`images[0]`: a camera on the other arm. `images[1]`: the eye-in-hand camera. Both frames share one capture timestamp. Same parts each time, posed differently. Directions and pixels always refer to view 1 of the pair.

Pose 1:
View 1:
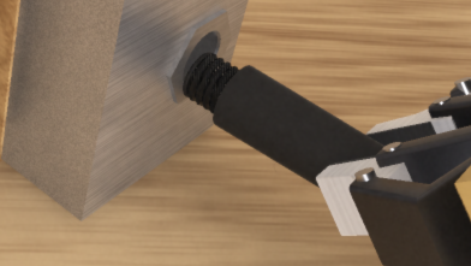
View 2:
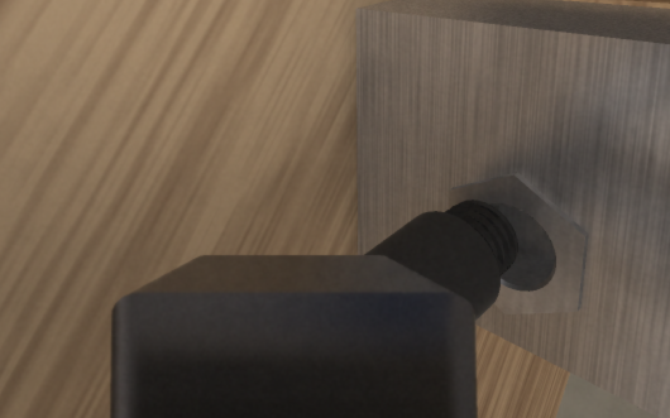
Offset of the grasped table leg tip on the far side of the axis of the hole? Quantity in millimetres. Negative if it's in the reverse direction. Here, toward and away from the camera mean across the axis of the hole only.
2.9
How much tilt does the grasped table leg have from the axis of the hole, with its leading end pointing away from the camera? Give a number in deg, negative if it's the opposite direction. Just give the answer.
0
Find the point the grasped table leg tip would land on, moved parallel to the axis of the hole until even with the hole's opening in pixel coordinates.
[197, 73]

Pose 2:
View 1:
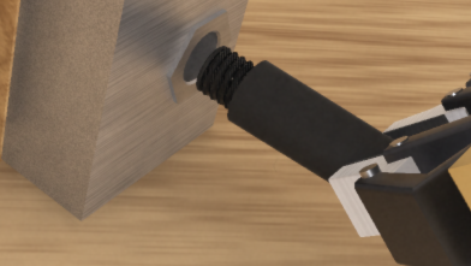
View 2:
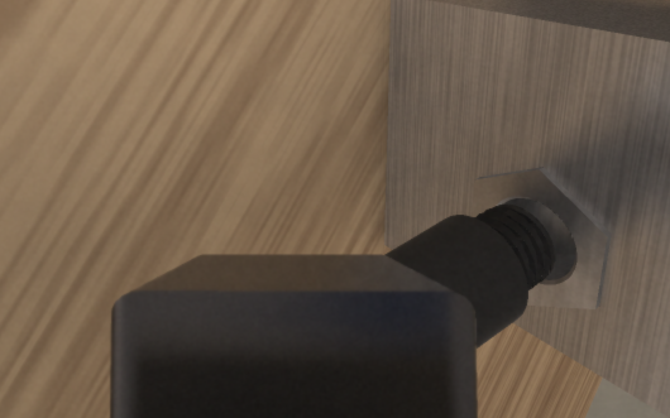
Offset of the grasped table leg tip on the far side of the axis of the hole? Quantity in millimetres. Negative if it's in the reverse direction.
-1.4
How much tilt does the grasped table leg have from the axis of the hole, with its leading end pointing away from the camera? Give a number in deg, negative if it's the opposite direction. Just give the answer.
-2
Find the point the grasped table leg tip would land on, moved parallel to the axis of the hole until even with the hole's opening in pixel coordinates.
[198, 60]
